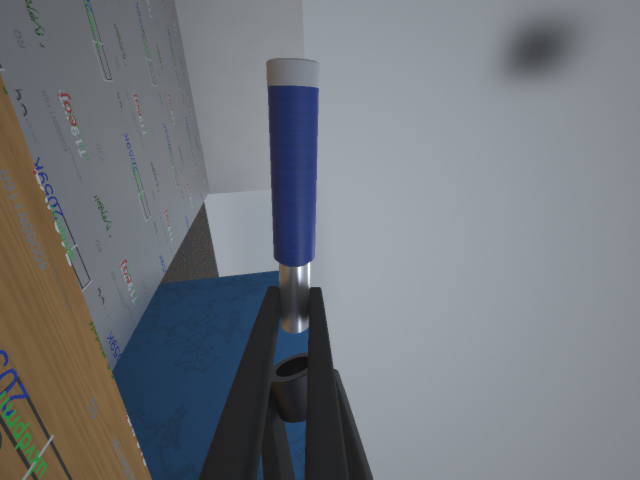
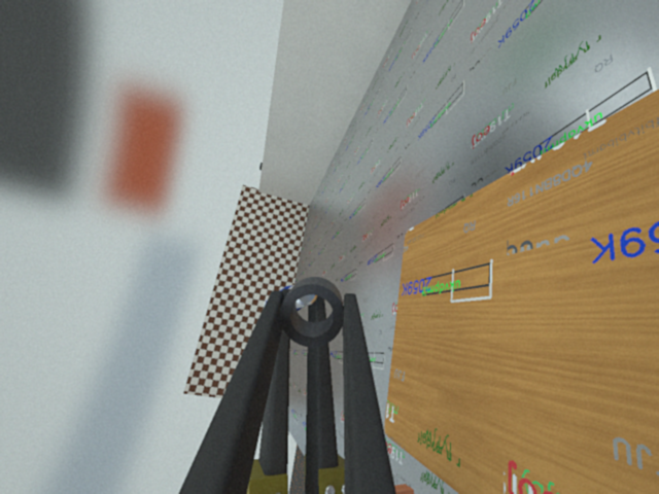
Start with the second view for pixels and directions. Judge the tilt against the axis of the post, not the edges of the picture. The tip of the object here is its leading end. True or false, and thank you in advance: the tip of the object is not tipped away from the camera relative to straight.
False

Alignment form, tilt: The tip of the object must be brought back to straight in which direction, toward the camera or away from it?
The tip must be brought back 25° toward the camera.

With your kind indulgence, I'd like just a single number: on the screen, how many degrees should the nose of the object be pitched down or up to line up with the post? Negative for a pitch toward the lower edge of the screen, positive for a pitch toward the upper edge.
-11°

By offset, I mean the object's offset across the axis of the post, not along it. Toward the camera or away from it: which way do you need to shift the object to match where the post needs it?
Away

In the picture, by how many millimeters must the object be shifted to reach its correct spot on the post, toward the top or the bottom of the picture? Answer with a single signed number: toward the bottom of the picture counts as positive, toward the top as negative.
-7.3 mm

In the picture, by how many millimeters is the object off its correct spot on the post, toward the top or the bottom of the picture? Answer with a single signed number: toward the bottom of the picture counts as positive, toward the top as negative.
+7.3 mm
